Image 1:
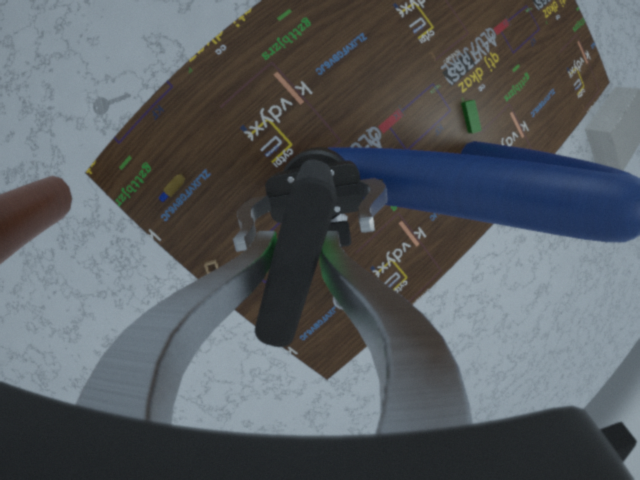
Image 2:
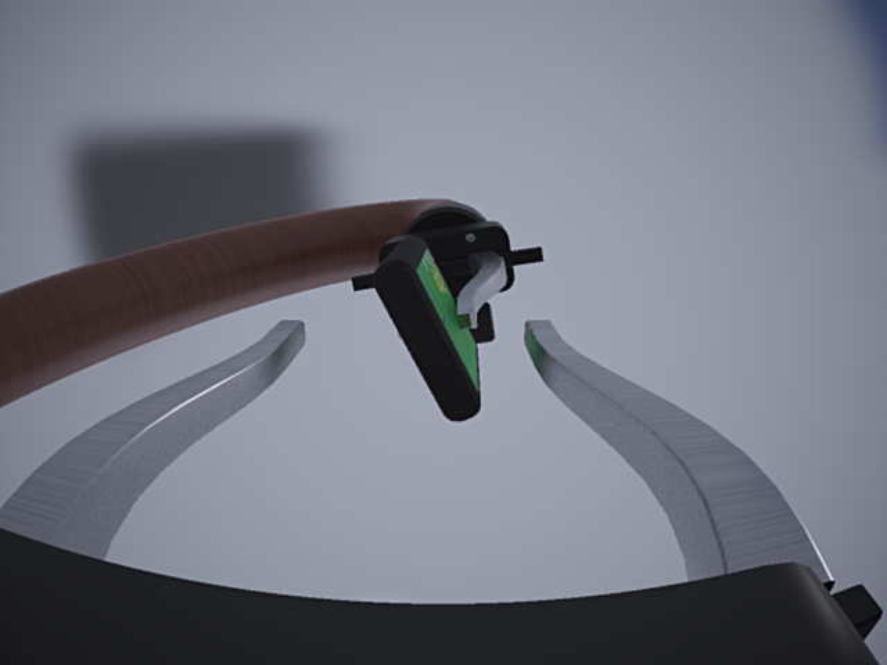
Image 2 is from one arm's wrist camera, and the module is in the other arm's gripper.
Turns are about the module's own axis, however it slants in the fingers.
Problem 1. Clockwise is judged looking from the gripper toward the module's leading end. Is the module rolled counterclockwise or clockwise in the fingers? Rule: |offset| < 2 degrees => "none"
Clockwise
